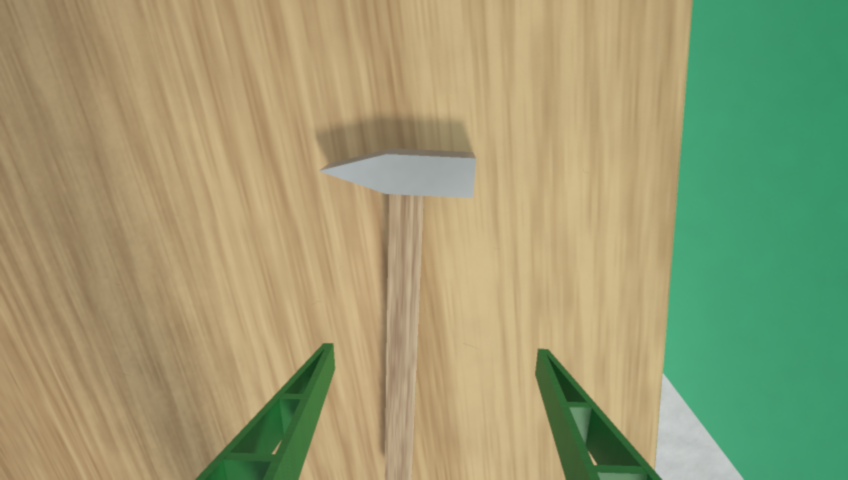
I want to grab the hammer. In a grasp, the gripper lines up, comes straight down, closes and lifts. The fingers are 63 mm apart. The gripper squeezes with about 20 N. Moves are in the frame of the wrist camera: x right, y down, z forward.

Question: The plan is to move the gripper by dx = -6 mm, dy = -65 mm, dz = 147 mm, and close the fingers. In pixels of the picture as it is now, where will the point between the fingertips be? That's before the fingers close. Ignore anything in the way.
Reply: [420, 196]

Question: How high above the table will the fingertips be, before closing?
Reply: 16 mm

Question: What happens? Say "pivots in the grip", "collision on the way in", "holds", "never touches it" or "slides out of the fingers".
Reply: collision on the way in
